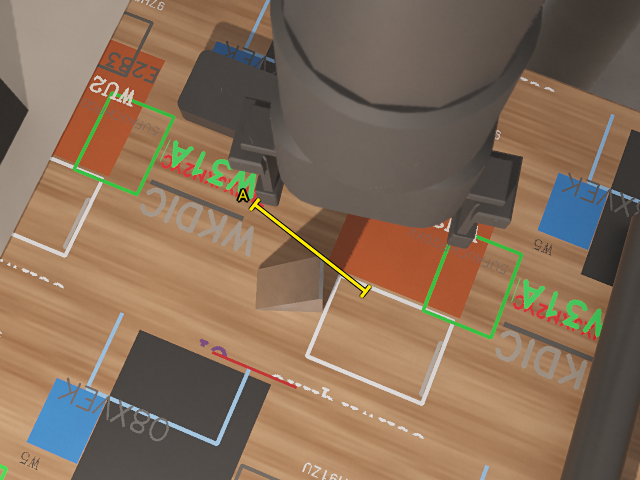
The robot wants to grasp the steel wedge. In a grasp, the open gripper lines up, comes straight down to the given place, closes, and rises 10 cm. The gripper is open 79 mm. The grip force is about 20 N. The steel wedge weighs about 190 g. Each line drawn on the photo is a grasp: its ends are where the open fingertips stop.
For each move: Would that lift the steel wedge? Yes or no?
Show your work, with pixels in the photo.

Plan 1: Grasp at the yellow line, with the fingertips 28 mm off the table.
Open fingertips: [254, 204] and [365, 291]
Way in: clear.
The fingers overlap it by 20 mm from their tips.
They meet a corner or a slope.
That's too steep for friction to hold.
Answer: No
